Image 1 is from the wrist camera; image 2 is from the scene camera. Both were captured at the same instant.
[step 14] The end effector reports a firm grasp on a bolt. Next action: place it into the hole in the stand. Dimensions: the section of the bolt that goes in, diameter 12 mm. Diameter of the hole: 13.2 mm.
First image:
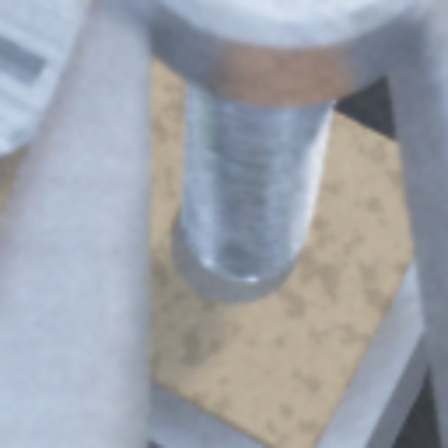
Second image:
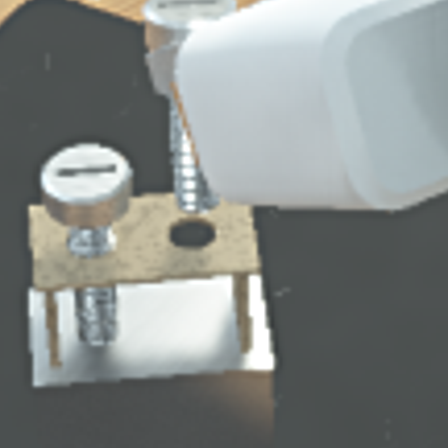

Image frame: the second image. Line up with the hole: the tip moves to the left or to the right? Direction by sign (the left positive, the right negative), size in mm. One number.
+1.8

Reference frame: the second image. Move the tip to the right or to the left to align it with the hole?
left

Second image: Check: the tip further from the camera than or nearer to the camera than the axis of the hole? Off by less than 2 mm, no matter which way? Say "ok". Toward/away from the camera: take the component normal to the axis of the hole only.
ok

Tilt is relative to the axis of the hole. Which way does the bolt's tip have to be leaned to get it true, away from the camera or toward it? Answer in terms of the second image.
Away

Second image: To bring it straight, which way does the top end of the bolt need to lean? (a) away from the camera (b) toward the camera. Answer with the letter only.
b
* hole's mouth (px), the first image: (235, 238)
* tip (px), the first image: (244, 224)
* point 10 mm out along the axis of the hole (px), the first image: (230, 213)
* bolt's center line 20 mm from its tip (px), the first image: (255, 135)
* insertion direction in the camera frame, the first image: [0.08, 0.42, 0.90]
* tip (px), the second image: (197, 202)
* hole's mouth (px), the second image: (191, 232)
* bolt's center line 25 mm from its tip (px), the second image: (194, 120)
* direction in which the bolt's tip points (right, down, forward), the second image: [0.08, 0.81, 0.58]
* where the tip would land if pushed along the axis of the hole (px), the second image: (198, 233)
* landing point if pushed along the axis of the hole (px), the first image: (249, 251)

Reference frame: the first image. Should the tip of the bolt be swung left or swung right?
It should be swung right.

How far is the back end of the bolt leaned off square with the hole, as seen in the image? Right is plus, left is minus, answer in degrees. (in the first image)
5°
